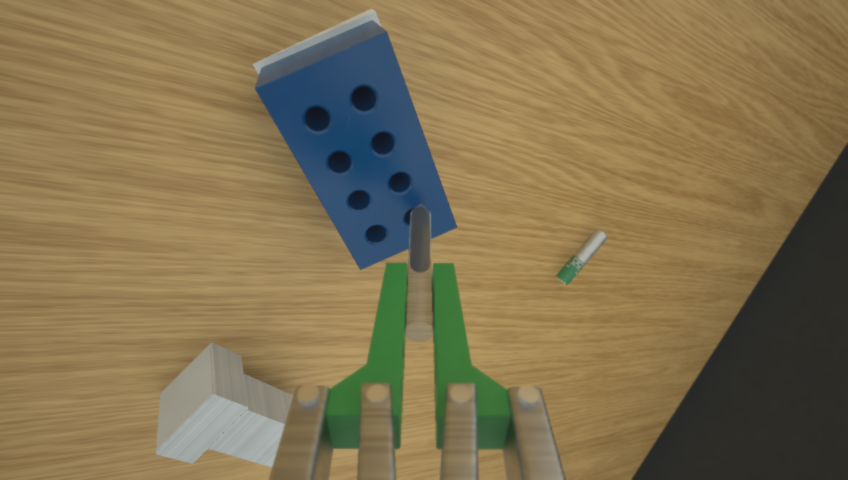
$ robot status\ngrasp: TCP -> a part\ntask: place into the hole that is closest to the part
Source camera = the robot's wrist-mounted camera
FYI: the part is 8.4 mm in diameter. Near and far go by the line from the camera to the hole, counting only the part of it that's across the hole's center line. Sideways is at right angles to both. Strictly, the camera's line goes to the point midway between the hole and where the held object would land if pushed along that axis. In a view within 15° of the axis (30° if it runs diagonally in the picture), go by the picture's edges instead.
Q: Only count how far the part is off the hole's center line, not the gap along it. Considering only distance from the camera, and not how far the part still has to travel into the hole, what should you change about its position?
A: Move it farther from the camera
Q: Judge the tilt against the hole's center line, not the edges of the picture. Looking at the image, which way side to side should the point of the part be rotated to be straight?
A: Left
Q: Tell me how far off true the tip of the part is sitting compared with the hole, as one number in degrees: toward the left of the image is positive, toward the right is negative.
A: -13°
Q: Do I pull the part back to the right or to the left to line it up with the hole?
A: left
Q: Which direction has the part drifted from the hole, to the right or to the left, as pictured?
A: It has drifted to the right.
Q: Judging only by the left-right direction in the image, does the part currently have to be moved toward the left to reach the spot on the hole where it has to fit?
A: Yes
